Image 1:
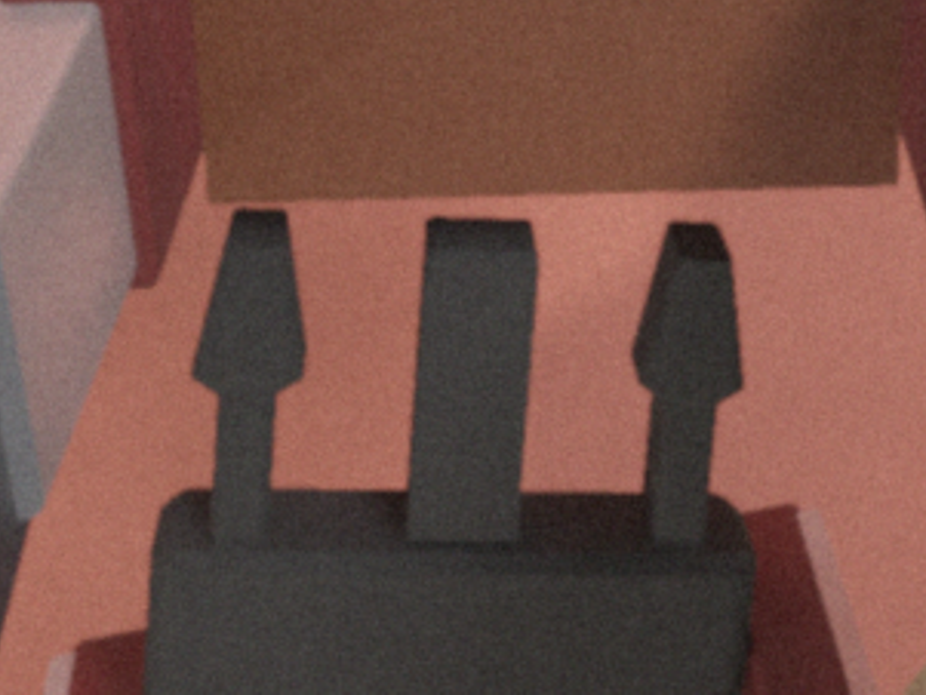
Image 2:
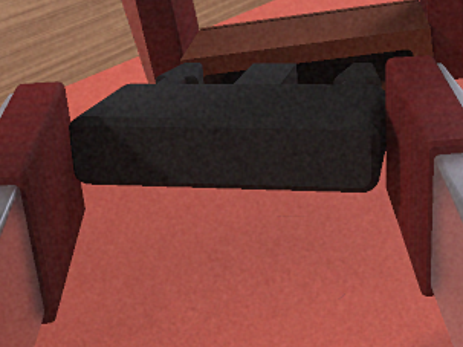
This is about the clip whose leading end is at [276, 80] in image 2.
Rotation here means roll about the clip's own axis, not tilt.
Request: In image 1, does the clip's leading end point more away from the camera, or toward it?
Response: toward
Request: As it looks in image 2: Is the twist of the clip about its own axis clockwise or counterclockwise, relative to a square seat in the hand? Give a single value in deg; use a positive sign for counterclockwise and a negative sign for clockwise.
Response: -1
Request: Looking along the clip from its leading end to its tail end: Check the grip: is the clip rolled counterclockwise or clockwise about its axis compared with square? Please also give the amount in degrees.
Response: counterclockwise, 1°
